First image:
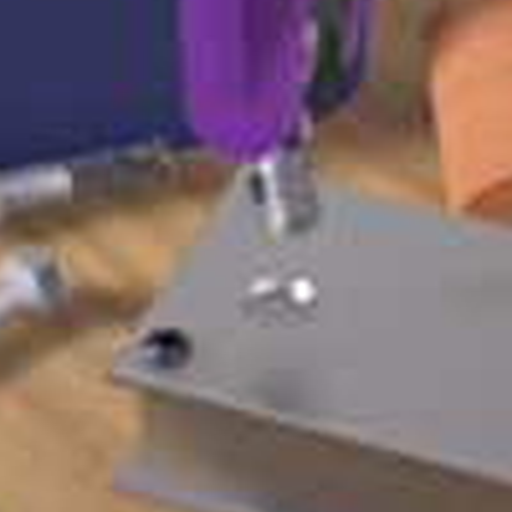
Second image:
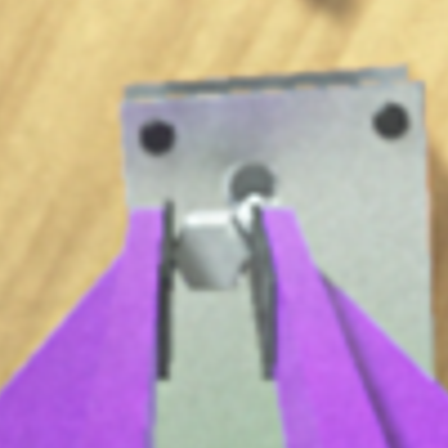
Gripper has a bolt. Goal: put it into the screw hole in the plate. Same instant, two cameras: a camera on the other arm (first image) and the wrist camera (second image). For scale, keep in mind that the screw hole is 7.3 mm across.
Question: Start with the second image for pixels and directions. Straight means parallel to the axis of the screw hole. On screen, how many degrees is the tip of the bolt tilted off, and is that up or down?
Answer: 4°, down
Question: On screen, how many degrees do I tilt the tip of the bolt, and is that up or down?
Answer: 4°, up
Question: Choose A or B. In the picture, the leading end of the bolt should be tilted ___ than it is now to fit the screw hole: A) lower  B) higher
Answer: B
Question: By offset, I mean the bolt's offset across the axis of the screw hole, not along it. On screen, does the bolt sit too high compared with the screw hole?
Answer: No
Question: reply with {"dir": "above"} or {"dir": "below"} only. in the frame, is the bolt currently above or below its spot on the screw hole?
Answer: {"dir": "below"}
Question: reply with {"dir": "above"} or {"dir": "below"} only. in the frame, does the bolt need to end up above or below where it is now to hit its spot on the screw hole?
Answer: {"dir": "above"}
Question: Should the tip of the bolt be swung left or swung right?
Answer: It should be swung left.
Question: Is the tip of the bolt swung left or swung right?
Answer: It's swung right.
